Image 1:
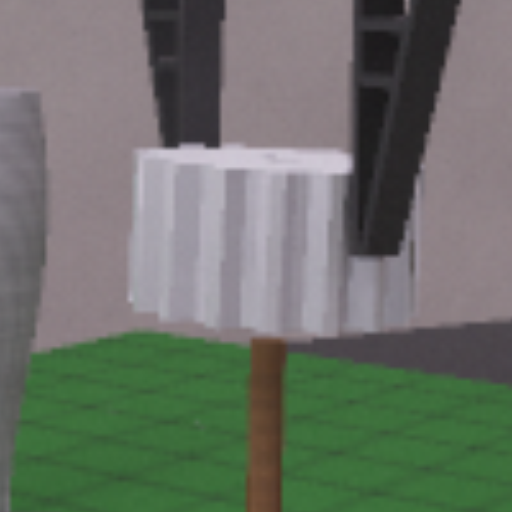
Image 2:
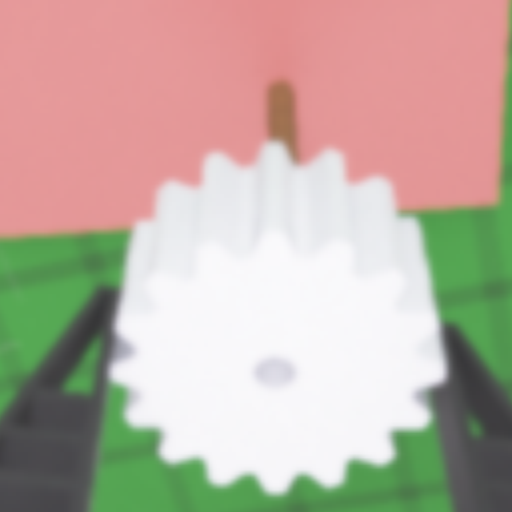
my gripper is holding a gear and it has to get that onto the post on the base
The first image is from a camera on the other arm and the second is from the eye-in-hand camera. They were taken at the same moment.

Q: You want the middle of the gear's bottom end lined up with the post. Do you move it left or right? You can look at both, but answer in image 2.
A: right
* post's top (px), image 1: (268, 340)
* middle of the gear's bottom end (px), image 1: (272, 308)
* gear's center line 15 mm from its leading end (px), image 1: (277, 207)
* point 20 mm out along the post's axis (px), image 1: (272, 208)
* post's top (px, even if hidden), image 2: (288, 261)
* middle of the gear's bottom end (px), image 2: (274, 274)
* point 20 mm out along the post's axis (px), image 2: (291, 343)
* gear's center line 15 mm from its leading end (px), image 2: (274, 338)
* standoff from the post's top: 5.3 mm
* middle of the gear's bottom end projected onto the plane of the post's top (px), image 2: (273, 254)
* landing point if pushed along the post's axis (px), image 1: (271, 343)

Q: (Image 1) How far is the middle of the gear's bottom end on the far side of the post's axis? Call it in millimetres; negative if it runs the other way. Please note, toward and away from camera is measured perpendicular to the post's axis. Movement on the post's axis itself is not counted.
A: -2.5

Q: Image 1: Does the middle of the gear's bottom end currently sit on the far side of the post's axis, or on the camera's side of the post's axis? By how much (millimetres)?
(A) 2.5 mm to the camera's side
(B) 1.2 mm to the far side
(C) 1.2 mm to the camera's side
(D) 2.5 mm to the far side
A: A
